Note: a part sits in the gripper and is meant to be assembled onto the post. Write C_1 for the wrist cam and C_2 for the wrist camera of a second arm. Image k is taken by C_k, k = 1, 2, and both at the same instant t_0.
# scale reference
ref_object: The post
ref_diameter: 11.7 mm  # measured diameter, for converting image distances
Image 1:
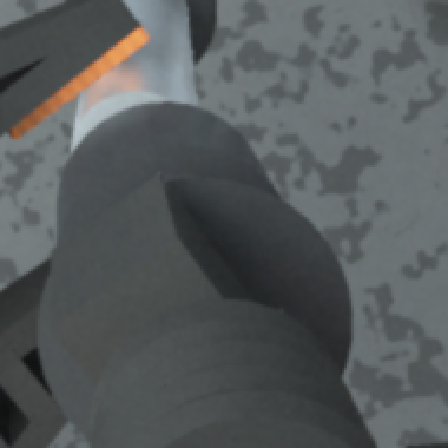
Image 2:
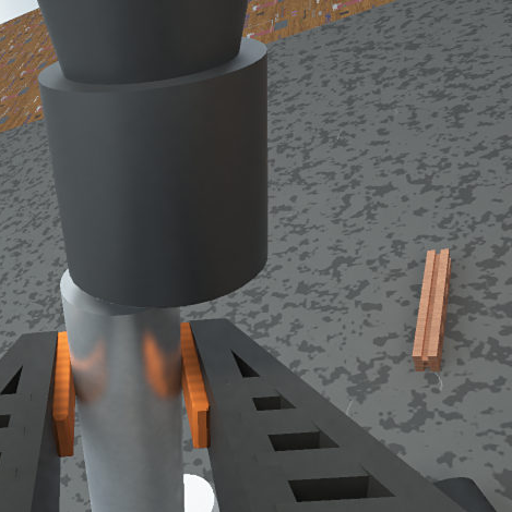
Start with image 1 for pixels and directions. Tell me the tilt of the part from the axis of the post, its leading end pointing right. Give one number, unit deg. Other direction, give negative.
-3
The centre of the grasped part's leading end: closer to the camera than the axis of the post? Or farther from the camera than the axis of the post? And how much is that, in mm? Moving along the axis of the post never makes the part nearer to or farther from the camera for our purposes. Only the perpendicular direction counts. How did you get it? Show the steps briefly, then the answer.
Image 1: leading end at [162, 206], post at [136, 155]
Image 2: leading end at [165, 258], post at [119, 279]
Let g be the gap along the axis, d the offset away from image 1's camera, and s the offset to the right in image 1
s ≈ 2.3 mm
In image 1 it looks 4.4 mm out along the axis: 0.29 g + 0.96 d - 0.03 s = 4.4
In image 2 it looks 1.6 mm out along the axis: 0.83 g - 0.33 d + 0.46 s = 1.6
Solving: g = 2.2 mm, d = 4.0 mm
Answer: 4.0 mm farther
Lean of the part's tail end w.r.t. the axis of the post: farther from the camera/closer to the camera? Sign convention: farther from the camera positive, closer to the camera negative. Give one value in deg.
-5
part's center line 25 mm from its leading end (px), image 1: [184, 289]
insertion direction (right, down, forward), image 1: [0.04, -0.41, 0.91]
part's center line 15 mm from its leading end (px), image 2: [152, 102]
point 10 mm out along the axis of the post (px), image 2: [111, 188]
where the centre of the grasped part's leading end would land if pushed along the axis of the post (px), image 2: [166, 278]
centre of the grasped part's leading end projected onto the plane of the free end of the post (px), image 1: [162, 198]
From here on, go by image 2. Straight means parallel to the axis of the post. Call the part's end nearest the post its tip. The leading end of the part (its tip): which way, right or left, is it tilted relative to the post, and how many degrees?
Right, 2°
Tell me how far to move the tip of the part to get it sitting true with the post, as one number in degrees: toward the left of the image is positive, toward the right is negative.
2°
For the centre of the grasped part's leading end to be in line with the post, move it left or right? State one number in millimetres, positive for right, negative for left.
-4.6
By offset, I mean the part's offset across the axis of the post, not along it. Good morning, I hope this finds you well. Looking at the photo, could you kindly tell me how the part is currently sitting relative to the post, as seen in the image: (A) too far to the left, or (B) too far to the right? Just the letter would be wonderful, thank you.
B
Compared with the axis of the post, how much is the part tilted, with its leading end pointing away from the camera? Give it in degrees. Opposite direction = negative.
-5
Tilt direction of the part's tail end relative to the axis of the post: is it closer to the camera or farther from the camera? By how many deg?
5° farther
